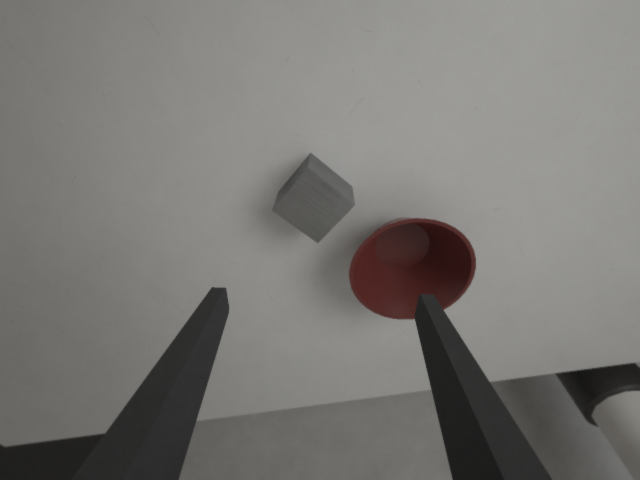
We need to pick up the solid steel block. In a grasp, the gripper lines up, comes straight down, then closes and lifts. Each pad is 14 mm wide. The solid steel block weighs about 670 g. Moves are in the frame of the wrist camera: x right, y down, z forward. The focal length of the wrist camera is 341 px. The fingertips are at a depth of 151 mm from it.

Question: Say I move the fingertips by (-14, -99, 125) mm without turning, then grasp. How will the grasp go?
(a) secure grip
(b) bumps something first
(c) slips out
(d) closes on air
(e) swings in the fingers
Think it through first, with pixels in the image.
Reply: Open fingertips: (251, 150) and (355, 153)
Their height above the table: 11 mm
Way in: clear.
The fingers overlap it by 28 mm from their tips.
They meet a corner or a slope.
That's too steep for friction to hold.
Answer: c
